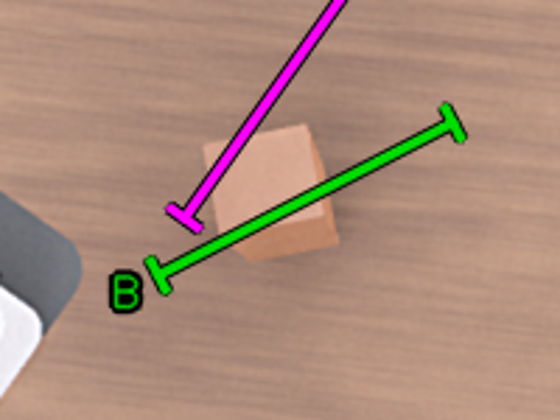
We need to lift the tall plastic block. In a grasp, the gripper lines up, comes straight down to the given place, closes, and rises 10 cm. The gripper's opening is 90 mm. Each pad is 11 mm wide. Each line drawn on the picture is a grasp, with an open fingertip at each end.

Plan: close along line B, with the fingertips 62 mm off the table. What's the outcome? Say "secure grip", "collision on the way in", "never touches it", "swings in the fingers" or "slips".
secure grip
